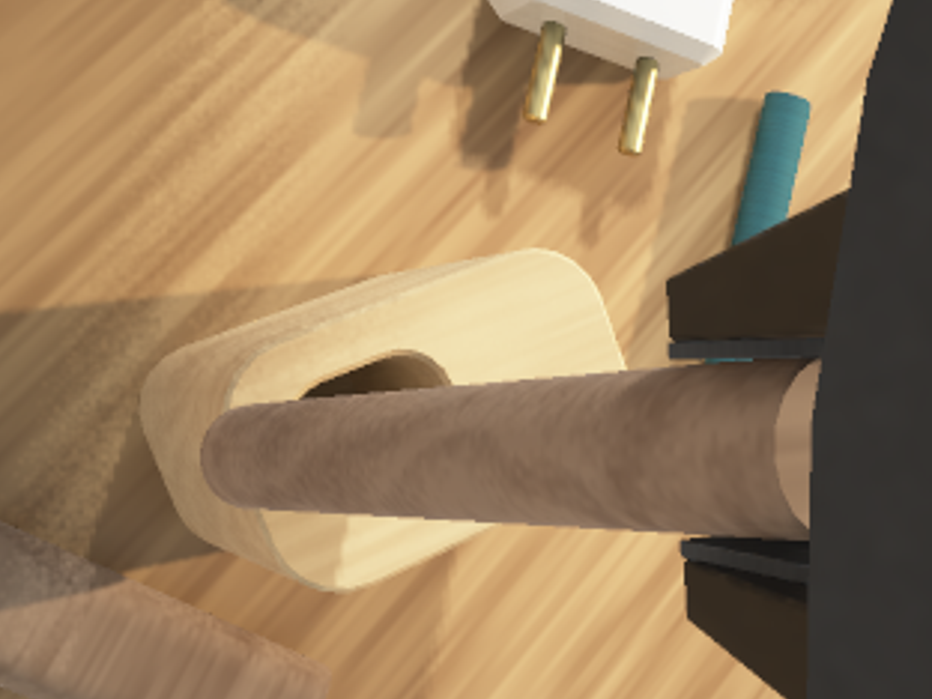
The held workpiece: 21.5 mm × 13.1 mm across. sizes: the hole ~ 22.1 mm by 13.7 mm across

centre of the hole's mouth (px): [372, 418]
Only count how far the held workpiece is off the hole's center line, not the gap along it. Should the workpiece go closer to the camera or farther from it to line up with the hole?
Farther
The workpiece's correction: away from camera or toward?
Away from the camera.
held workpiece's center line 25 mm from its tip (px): [370, 451]
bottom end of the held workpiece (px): [286, 453]
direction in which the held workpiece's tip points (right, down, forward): [-0.63, 0.05, 0.77]
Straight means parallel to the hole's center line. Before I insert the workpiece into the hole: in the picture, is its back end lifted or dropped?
Lifted
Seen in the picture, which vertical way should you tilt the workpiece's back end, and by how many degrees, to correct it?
Down, 4°
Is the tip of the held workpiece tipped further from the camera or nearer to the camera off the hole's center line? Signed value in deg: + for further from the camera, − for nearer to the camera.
-7
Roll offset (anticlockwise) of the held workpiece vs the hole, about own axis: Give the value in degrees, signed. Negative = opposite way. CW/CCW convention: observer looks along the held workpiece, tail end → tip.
-17
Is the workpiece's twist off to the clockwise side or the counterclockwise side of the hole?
clockwise
